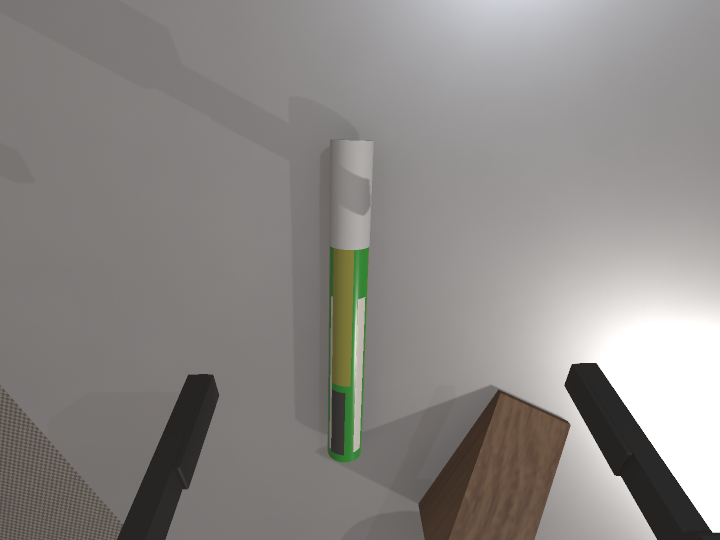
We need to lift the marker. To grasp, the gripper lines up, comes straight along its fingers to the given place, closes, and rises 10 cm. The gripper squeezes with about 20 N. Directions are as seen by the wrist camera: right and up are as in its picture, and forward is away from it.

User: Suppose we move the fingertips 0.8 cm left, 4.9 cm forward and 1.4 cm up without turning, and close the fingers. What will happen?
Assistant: It's held firmly, and lifts cleanly.

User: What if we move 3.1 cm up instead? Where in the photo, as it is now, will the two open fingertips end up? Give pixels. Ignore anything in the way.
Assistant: (217, 281) and (566, 272)

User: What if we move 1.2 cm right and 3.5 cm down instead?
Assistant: (257, 500) and (607, 489)
